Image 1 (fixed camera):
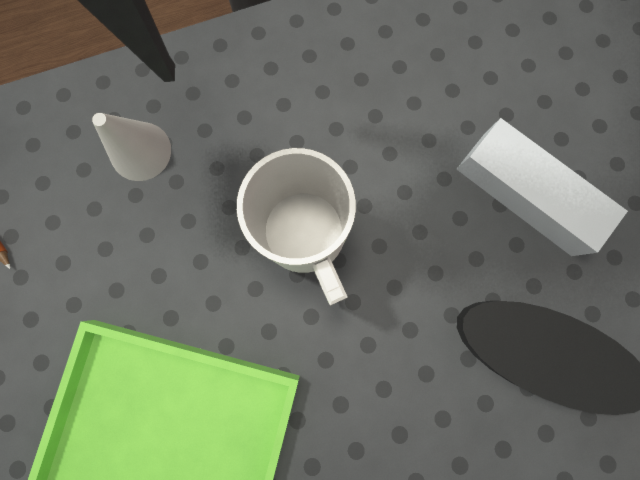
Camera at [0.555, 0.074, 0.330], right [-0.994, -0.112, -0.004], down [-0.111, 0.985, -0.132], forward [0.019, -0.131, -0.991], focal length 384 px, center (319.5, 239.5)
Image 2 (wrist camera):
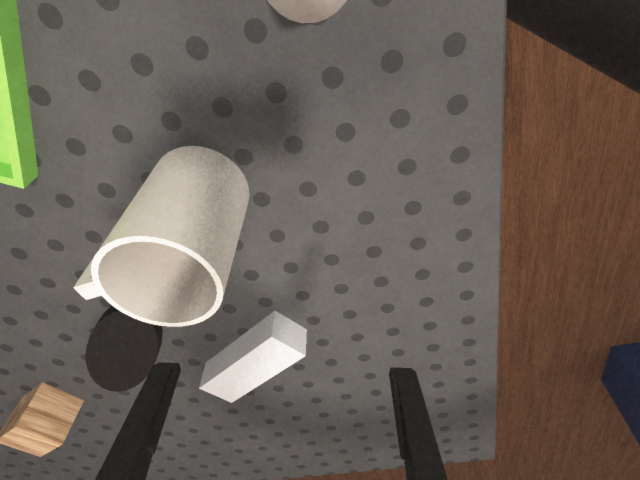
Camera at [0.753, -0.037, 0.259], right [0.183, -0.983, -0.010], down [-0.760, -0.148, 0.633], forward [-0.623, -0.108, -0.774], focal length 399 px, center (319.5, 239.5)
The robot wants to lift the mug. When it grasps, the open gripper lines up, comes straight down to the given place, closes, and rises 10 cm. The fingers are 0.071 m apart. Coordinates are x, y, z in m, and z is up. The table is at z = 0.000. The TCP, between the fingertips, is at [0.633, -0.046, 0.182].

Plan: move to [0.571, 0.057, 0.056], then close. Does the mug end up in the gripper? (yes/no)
yes

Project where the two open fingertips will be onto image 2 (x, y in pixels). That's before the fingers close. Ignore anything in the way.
[75, 233] and [185, 235]

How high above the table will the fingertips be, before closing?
0.056 m
